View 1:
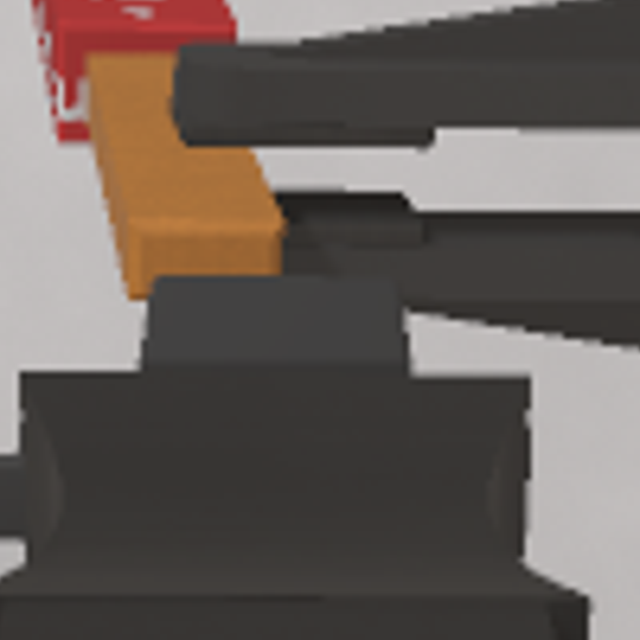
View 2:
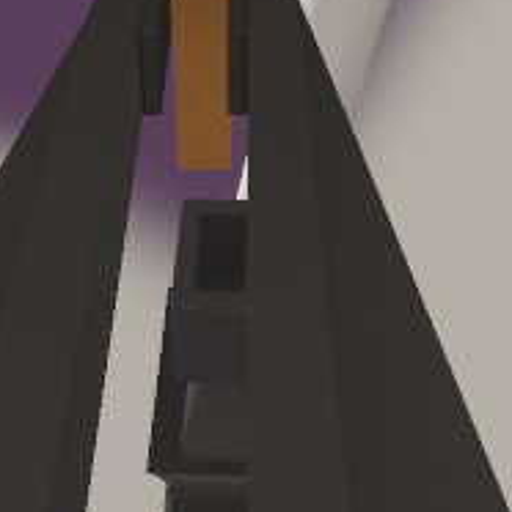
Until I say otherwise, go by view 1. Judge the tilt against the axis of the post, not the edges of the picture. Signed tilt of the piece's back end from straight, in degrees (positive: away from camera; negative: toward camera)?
-2°

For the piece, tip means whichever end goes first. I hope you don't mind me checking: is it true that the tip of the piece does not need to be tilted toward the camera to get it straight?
No

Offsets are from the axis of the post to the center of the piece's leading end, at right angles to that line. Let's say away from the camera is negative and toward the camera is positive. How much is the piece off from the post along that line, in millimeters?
-2.9 mm

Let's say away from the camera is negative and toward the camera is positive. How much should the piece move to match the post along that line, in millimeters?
+2.9 mm

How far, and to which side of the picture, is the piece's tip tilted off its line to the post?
7° to the right

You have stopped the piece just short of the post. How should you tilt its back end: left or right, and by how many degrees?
Right, 7°

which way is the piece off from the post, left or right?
right

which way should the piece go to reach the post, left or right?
left
